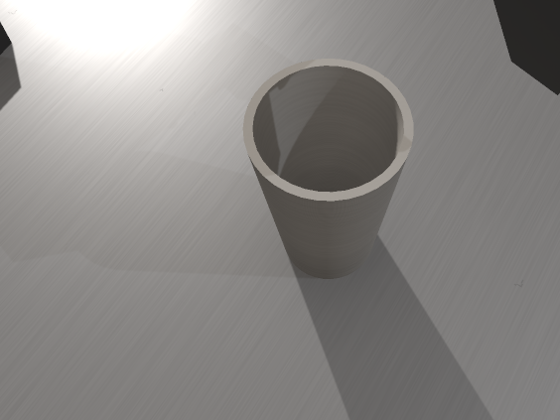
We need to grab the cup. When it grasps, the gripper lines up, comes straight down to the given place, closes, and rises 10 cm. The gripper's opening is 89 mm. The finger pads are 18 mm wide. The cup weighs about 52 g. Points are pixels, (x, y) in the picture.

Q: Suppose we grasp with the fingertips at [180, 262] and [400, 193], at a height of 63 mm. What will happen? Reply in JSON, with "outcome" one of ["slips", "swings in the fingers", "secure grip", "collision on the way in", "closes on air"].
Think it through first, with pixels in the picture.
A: Way in: a finger hits the cup at [403, 134].
Answer: {"outcome": "collision on the way in"}
